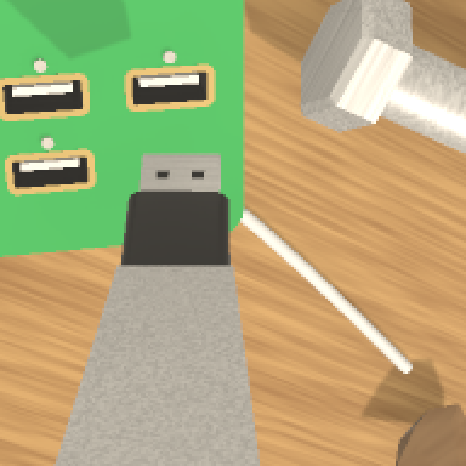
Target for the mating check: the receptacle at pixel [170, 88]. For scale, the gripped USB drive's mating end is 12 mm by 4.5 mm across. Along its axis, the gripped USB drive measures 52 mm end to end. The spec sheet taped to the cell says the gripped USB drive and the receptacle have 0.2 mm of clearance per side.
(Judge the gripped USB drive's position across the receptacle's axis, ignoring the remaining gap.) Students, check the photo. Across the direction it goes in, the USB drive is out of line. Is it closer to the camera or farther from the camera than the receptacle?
Farther
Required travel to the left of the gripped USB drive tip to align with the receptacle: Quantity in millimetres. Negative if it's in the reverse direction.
-2.9
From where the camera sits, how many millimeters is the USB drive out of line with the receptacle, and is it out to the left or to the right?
2.9 mm, to the left
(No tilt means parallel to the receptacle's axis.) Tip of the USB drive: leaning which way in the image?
Right
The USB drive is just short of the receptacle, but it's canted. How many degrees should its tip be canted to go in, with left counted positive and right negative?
+14°
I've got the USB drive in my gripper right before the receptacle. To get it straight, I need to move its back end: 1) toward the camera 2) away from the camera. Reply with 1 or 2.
1
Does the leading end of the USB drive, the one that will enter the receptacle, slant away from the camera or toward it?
toward
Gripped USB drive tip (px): [181, 165]
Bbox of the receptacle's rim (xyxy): [131, 71, 208, 105]
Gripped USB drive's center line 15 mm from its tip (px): [178, 224]
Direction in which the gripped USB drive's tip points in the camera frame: [0.01, -0.67, 0.74]
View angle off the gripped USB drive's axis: 35°
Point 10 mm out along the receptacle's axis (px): [179, 109]
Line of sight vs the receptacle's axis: 21°
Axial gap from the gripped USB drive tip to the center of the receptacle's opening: 13.1 mm
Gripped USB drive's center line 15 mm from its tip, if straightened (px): [197, 205]
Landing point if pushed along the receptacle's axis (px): [169, 134]
